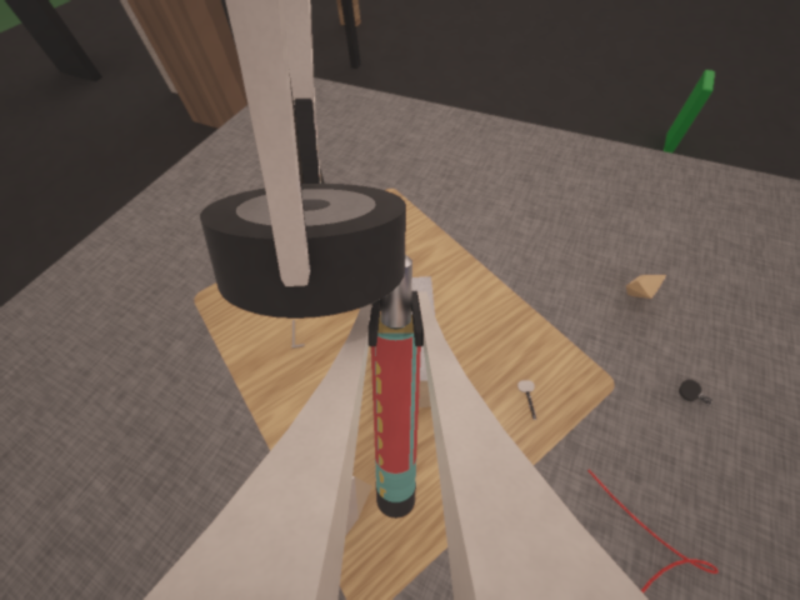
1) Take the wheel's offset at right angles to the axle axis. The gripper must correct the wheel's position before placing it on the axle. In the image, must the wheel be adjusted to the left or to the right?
To the right
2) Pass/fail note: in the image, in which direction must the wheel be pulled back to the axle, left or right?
Right
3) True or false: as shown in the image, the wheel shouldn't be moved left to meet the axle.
True
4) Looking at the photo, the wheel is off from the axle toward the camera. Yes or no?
Yes
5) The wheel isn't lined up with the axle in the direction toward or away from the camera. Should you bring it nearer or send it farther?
Farther
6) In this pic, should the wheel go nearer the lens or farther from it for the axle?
Farther
